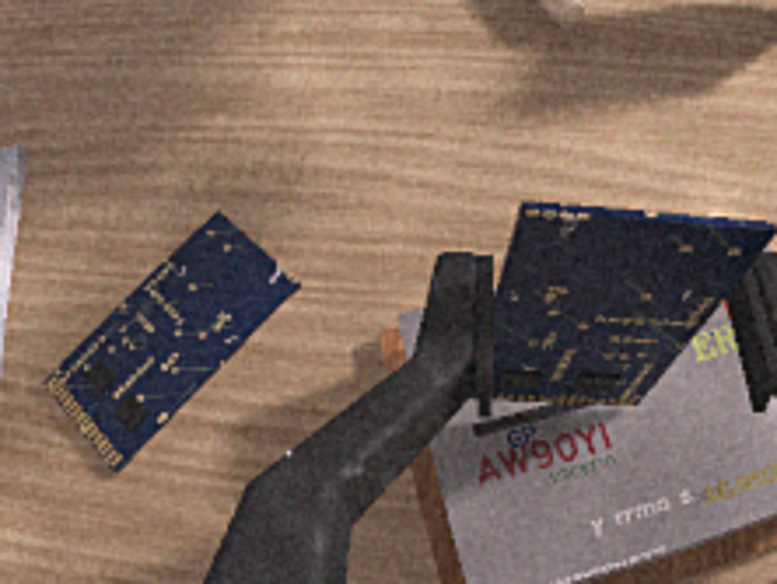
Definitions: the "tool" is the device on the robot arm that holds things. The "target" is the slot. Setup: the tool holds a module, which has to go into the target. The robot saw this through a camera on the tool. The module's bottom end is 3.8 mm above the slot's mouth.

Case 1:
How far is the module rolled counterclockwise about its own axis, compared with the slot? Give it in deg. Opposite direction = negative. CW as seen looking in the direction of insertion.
-16

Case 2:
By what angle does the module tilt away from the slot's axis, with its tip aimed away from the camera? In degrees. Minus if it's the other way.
-4

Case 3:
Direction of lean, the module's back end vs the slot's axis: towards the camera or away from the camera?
Away

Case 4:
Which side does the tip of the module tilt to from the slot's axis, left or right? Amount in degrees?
7° left

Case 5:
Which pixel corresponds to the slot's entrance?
(558, 408)

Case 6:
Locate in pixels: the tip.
(554, 399)

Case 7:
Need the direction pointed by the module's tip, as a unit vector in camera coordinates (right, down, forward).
[-0.14, 0.50, 0.85]

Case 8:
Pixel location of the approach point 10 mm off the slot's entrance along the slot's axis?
(561, 392)

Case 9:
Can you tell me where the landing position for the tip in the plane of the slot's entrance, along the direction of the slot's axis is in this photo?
(553, 405)

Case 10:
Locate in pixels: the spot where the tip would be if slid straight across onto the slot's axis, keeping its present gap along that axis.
(559, 402)
